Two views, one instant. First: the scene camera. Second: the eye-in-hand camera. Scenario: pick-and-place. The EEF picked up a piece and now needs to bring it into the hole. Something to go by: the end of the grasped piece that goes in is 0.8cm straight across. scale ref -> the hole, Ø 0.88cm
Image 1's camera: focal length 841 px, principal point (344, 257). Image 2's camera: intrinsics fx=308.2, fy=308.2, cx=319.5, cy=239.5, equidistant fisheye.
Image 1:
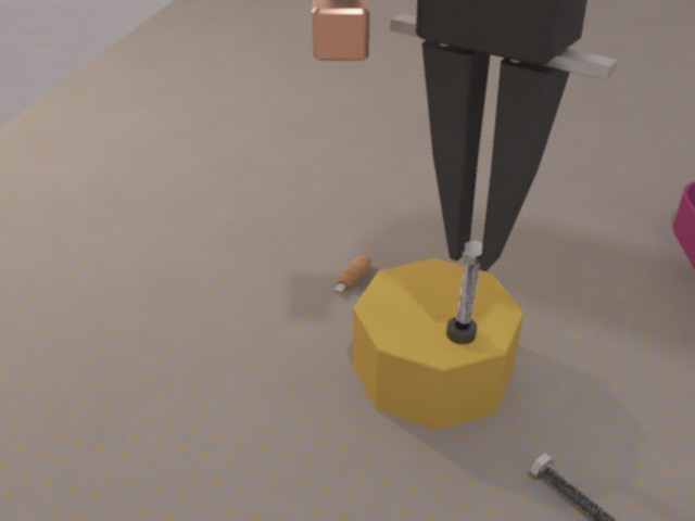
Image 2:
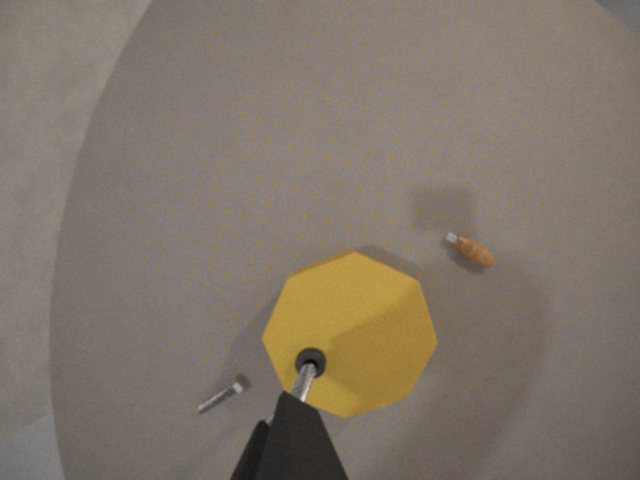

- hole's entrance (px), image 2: (310, 366)
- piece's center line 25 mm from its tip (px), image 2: (299, 393)
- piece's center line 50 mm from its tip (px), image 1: (474, 251)

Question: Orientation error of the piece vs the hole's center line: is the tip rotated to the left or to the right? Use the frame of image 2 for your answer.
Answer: right
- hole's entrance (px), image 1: (462, 325)

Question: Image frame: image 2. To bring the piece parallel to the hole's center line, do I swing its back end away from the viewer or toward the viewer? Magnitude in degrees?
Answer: toward, 1.7 degrees

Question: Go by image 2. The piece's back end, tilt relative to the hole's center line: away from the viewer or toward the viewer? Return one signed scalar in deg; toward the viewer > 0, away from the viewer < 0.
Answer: -1.7
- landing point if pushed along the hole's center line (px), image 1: (462, 325)
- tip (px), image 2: (309, 370)
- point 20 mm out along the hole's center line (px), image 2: (306, 382)
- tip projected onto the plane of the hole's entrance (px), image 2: (309, 366)
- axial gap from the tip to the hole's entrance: 0.005 m
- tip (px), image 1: (463, 318)
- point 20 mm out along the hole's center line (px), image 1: (465, 297)
